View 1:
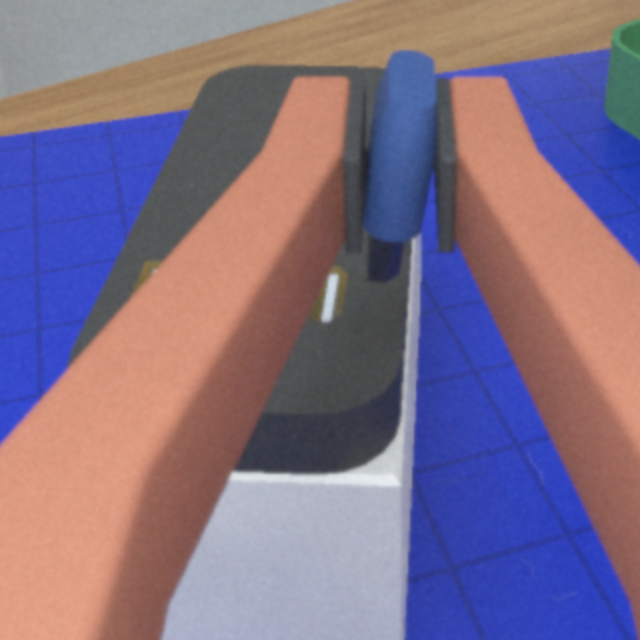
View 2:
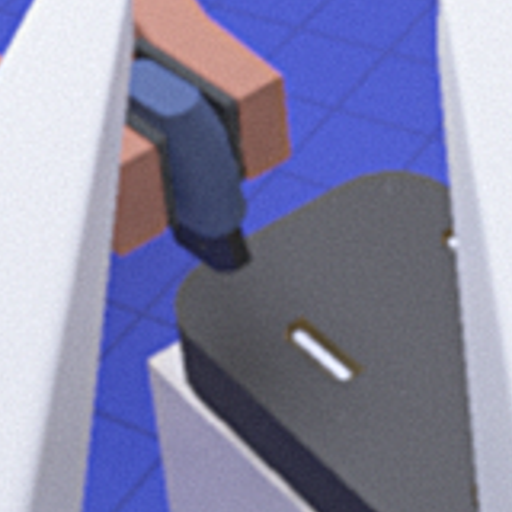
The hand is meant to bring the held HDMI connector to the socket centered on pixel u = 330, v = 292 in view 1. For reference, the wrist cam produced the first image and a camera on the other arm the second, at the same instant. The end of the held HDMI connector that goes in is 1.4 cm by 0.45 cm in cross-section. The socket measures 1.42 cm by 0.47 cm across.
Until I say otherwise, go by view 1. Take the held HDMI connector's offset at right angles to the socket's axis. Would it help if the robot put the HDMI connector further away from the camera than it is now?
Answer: Yes

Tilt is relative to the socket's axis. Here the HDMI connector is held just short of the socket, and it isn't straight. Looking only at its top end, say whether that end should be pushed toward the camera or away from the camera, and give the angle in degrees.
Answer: Away from the camera, 4°

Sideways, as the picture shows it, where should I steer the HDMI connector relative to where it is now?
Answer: Further left

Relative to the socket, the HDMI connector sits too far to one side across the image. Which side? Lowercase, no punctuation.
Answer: right

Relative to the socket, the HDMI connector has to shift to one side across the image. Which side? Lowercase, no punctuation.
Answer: left

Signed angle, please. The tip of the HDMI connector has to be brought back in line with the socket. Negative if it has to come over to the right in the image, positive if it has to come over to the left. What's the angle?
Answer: -8°

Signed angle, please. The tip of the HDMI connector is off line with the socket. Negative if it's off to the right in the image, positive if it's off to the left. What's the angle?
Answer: 8°
